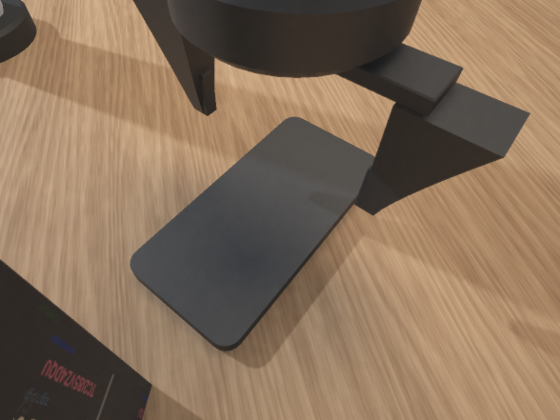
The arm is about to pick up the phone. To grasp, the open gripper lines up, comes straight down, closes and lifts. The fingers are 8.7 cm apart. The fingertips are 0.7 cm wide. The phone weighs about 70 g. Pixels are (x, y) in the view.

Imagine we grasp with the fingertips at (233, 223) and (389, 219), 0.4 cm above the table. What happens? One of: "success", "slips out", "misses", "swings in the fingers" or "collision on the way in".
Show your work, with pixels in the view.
Way in: a finger hits the phone at (232, 224).
Answer: collision on the way in
